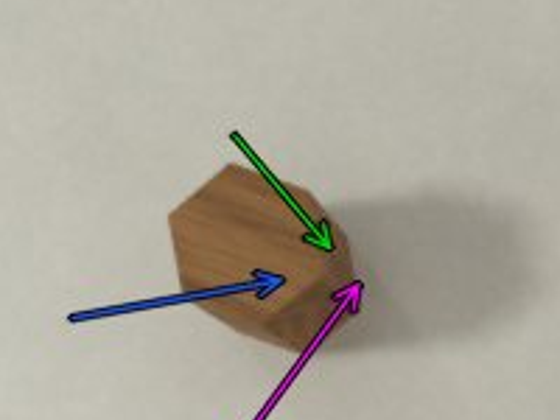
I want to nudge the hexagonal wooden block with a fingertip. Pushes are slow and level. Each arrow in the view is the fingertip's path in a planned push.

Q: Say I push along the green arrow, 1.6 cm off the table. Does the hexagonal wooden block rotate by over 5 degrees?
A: Yes.
